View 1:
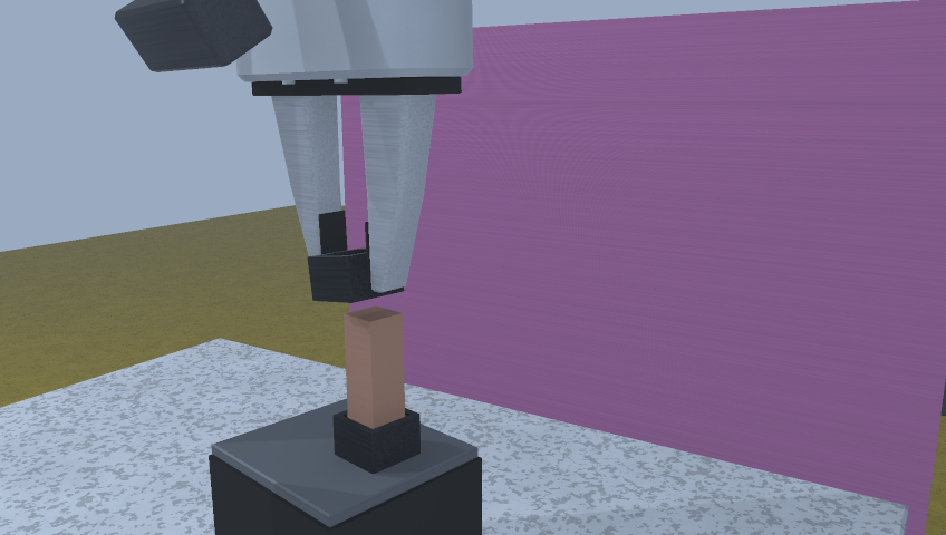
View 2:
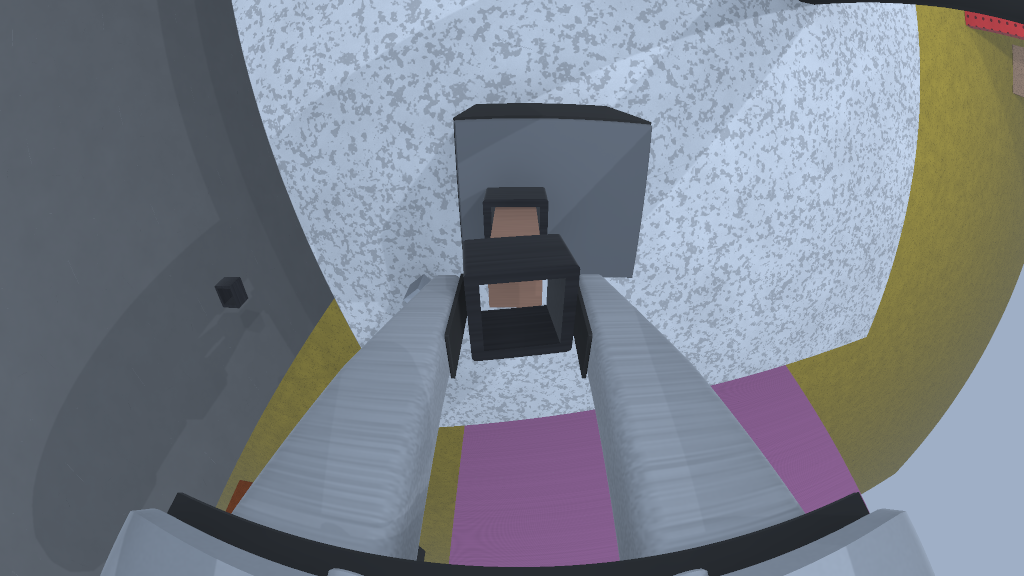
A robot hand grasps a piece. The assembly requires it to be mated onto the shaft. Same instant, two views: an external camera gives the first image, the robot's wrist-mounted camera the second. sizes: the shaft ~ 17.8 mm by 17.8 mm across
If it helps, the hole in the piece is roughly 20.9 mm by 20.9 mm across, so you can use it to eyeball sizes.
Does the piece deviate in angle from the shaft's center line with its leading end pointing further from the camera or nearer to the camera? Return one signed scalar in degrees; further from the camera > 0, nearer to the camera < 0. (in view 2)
0
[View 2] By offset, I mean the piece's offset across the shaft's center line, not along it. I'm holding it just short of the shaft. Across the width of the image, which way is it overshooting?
To the left.
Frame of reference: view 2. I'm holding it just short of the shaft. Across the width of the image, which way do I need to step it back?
To the right.
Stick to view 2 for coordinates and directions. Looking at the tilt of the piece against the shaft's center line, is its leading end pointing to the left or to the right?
Left
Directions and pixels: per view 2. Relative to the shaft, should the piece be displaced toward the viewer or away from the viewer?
Away from the viewer
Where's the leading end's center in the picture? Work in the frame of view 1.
(358, 296)
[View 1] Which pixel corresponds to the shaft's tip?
(373, 313)
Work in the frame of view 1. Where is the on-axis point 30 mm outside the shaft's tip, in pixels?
(370, 244)
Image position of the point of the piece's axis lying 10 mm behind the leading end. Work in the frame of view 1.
(355, 272)
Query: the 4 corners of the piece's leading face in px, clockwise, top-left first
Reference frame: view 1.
(311, 301), (364, 289), (405, 291), (351, 303)
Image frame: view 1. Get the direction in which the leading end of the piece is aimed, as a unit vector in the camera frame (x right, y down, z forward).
[0.10, 0.99, 0.11]
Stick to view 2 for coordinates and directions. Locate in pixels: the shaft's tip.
(515, 285)
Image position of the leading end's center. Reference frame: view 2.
(513, 279)
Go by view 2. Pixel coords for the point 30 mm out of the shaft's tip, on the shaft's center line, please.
(514, 346)
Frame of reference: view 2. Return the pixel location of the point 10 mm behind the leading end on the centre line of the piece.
(518, 298)
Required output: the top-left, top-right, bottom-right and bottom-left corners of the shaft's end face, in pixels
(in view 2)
(486, 261), (543, 261), (541, 307), (489, 307)
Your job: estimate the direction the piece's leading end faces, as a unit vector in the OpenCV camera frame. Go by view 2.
[-0.13, -0.53, 0.83]
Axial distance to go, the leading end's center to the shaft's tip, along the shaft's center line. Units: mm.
9.3 mm
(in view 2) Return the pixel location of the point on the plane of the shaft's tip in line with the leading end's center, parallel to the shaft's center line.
(513, 264)
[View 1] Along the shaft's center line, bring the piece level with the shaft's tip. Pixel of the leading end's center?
(359, 317)
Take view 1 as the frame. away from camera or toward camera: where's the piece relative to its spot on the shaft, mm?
toward camera, 5.3 mm
